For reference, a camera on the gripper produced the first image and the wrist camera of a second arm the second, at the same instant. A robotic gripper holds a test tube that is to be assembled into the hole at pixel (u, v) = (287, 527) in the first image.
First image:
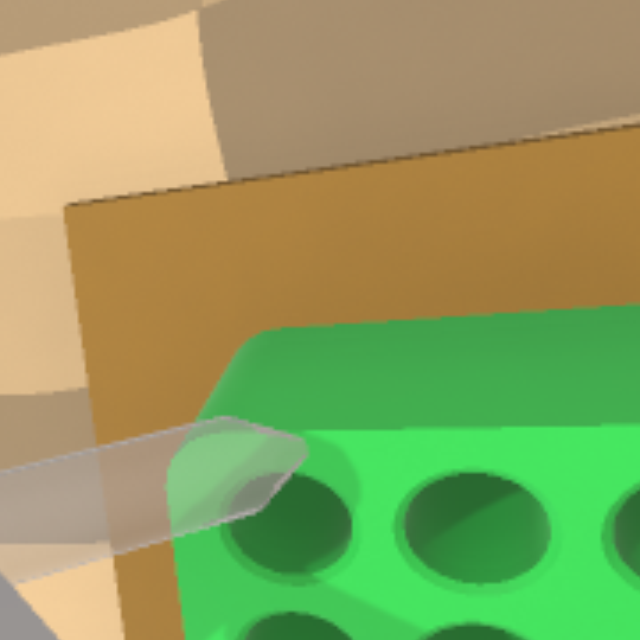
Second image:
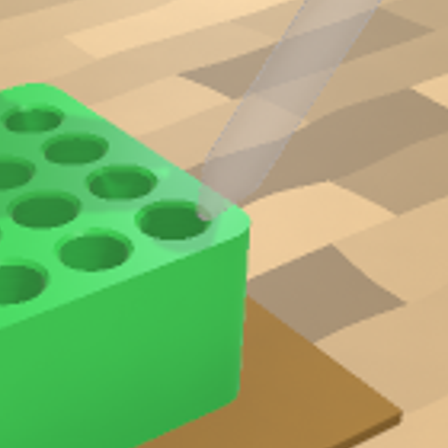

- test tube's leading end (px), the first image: [297, 448]
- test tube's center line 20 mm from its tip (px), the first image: [187, 478]
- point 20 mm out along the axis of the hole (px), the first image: [265, 591]
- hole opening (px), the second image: [172, 219]
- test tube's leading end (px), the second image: [202, 217]
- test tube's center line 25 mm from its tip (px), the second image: [262, 124]
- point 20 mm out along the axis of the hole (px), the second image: [174, 147]
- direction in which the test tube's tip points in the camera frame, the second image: [-0.48, 0.78, 0.41]
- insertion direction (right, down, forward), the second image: [0.06, 0.79, 0.61]
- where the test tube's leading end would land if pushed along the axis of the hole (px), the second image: [201, 254]
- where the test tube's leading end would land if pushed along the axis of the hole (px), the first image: [307, 421]
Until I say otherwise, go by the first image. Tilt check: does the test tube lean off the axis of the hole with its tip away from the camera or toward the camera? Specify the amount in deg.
4 degrees toward
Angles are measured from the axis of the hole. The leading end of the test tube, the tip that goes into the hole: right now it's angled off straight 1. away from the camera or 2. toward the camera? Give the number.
2
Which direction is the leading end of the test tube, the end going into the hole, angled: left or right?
right
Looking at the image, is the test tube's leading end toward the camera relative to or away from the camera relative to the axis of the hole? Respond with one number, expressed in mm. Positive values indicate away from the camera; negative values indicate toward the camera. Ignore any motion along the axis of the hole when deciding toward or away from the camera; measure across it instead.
-17.3
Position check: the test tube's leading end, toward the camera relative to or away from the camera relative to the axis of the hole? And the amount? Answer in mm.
17.3 mm toward
